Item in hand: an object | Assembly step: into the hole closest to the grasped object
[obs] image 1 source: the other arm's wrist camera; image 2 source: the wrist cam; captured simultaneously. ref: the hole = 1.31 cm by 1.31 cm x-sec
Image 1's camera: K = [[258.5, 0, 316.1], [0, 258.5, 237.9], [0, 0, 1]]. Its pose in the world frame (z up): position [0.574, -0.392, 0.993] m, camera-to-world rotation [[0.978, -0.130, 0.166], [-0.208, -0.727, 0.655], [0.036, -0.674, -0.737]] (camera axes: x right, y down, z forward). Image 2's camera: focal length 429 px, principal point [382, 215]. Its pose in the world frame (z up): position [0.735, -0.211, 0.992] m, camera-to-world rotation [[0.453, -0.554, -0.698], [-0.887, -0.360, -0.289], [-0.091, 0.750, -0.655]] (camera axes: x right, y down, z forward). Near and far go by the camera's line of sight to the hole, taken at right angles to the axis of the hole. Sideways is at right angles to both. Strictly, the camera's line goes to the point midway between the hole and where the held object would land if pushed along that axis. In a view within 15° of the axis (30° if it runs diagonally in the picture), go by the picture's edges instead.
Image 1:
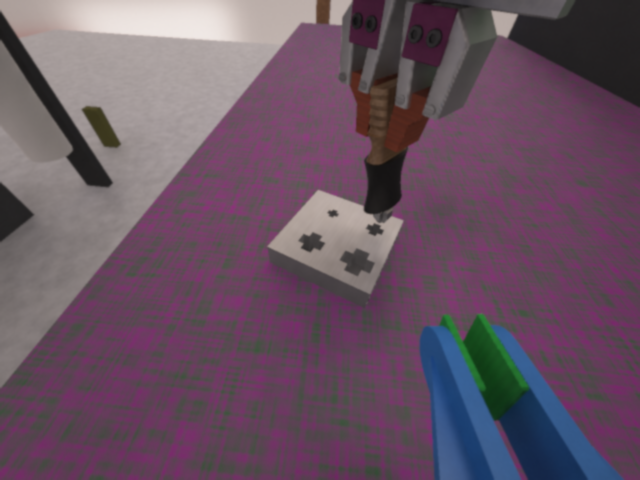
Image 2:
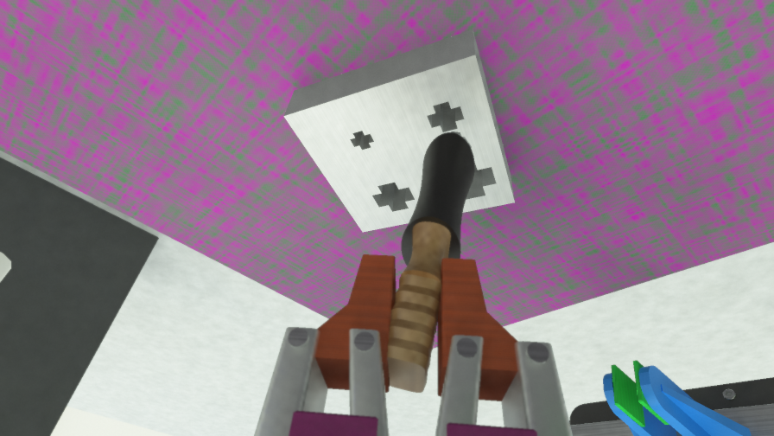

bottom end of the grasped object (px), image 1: [381, 220]
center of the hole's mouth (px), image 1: [374, 229]
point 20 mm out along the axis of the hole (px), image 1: [380, 209]
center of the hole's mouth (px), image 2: [445, 117]
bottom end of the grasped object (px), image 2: [455, 138]
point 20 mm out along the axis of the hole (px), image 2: [445, 151]
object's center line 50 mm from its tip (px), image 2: [430, 250]
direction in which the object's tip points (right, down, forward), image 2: [0.25, -0.77, 0.59]
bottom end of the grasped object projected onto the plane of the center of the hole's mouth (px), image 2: [454, 118]
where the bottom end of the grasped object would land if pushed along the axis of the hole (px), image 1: [377, 232]

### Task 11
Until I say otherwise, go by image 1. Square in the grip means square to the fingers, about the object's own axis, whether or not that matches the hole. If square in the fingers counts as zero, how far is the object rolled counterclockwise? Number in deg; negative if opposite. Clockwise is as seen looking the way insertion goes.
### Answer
0.3

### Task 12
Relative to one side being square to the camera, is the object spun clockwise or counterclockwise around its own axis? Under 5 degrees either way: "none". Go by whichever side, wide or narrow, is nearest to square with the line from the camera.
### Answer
clockwise

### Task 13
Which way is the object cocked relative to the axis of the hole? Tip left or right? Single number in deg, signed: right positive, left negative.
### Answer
9.6

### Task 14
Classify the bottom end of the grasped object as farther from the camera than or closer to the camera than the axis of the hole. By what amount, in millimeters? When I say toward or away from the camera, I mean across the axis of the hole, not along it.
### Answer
closer, 2 mm

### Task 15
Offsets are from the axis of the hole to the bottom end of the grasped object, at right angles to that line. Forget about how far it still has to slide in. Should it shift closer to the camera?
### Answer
No

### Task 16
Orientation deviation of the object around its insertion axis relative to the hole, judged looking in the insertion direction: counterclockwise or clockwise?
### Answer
clockwise

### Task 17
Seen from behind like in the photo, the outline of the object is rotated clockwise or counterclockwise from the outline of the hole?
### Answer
clockwise

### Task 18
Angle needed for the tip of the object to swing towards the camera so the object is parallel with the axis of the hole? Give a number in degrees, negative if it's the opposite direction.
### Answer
-1.6
